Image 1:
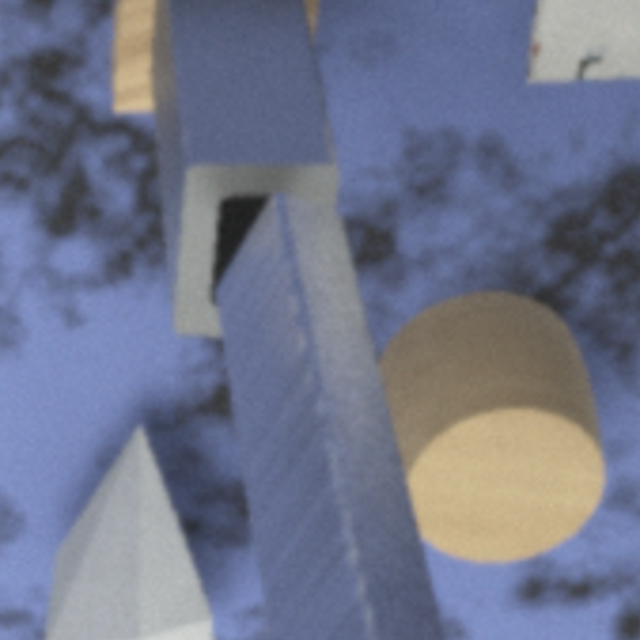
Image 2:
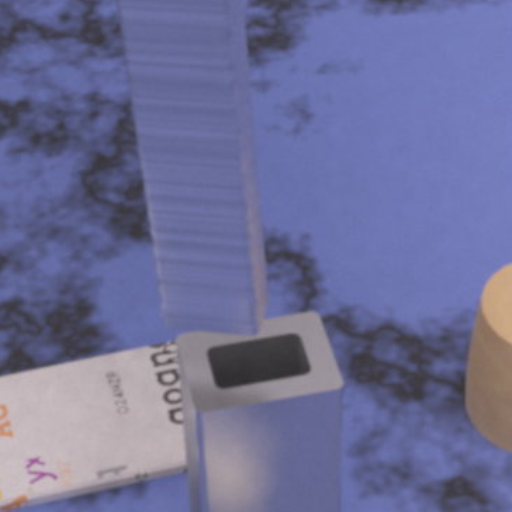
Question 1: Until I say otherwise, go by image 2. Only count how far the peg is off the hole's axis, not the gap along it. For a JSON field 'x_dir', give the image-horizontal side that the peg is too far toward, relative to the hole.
left
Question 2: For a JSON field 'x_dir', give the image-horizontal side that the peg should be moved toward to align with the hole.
right
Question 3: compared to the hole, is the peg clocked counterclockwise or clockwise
clockwise
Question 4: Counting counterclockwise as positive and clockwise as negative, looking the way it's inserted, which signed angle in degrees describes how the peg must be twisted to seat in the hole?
24°
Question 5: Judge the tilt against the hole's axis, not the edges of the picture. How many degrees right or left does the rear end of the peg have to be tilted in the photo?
3° right.
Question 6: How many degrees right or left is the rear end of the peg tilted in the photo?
3° left.
